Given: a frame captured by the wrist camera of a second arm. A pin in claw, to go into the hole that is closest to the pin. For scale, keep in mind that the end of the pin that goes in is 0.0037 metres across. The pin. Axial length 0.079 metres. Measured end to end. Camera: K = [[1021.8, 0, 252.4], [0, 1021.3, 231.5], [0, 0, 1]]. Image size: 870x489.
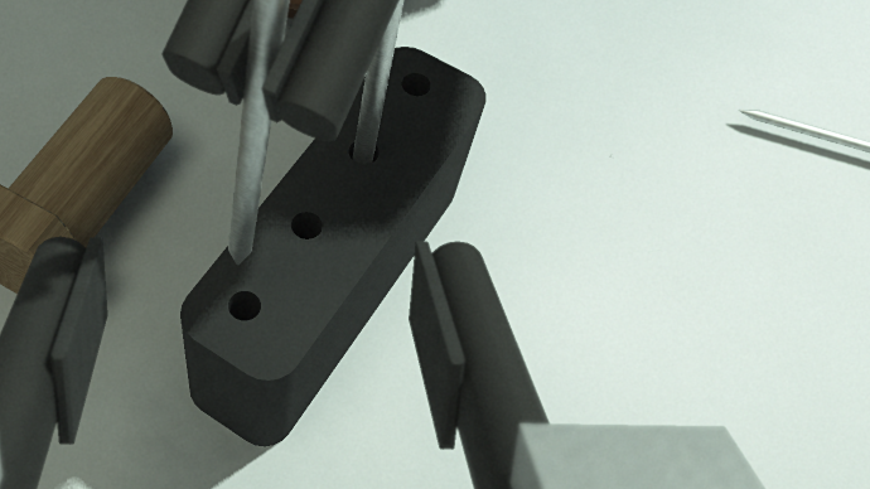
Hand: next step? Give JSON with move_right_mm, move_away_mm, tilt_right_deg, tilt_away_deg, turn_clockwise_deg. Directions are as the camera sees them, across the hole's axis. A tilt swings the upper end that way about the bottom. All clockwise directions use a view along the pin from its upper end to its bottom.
{"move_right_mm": 1.0, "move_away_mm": -3.0, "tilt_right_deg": -4, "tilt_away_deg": 2, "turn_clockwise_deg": 0}
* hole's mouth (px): (244, 305)
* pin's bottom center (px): (238, 263)
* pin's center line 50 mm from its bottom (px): (262, 70)
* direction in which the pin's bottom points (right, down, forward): [-0.07, 0.47, 0.88]
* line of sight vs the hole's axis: 26°
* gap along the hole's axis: 9.0 mm
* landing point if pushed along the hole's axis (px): (238, 289)
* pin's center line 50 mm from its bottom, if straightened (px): (235, 58)
